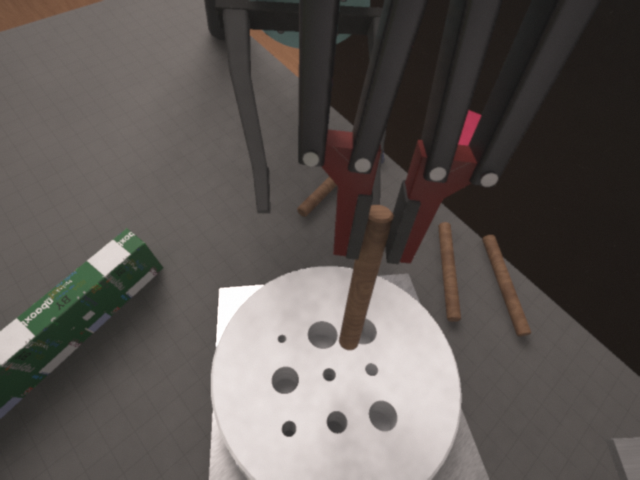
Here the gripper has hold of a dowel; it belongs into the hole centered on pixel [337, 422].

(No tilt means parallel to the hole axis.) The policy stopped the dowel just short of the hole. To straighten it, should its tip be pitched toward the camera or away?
Its tip should be pitched away from the camera.
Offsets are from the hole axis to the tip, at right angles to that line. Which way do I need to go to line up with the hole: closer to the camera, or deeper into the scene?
Closer to the camera.
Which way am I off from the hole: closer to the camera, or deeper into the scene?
Deeper into the scene.
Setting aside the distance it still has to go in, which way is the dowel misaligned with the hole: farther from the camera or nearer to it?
Farther
